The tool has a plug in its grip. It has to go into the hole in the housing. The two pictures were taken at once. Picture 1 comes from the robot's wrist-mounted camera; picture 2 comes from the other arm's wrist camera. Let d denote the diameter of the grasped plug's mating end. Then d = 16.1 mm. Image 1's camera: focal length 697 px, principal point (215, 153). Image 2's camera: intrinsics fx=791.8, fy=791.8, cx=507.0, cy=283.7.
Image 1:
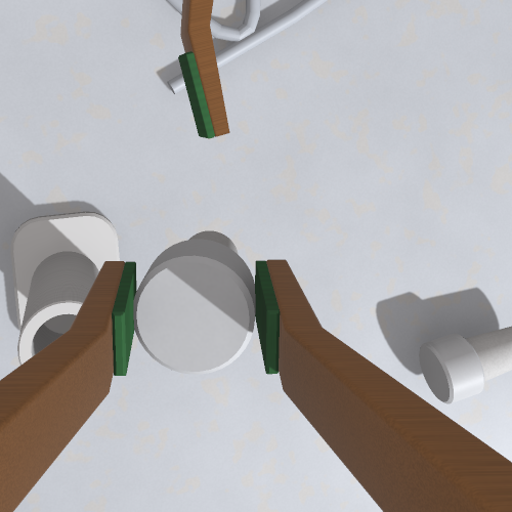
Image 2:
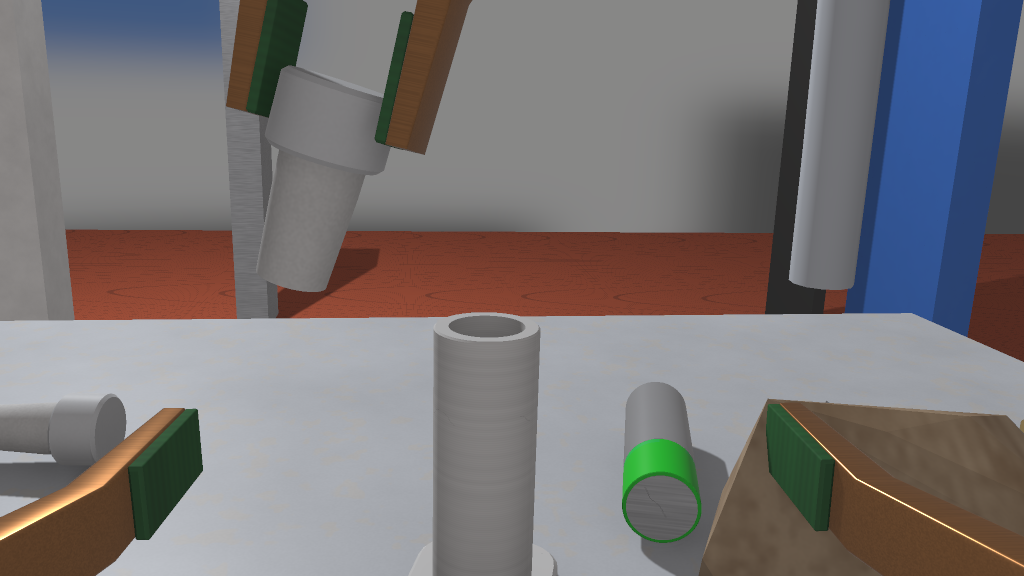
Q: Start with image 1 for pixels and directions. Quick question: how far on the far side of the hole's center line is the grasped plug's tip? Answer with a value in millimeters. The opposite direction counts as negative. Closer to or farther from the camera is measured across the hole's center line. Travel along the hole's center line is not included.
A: -11.1
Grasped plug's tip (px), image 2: (291, 278)
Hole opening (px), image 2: (487, 326)
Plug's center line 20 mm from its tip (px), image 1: (202, 285)
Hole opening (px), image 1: (66, 347)
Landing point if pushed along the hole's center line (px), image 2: (294, 342)

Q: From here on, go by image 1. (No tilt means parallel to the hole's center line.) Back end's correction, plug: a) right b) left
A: a

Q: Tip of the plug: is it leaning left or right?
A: Right.
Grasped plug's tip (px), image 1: (209, 259)
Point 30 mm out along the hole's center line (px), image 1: (66, 395)
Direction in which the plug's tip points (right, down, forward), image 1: [0.07, -0.12, 0.99]
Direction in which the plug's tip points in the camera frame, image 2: [-0.31, 0.93, 0.22]
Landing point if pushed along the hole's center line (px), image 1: (199, 248)

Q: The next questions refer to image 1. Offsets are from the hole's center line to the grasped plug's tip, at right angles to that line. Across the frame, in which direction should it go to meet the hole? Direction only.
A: left

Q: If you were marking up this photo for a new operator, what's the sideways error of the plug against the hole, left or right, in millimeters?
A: Right, 39.1 mm

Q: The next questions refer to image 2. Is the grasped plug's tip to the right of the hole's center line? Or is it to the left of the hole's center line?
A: Left

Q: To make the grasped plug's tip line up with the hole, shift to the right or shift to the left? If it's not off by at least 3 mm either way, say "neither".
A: Right
